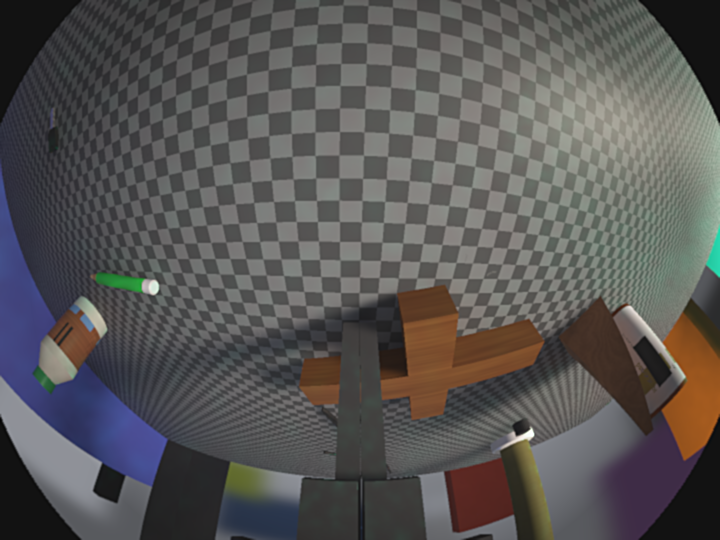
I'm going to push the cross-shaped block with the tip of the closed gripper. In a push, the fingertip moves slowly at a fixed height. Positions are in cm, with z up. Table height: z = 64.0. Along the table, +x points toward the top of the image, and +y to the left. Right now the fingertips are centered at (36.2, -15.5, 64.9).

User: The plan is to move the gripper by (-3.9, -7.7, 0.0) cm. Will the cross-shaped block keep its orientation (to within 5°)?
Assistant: No.
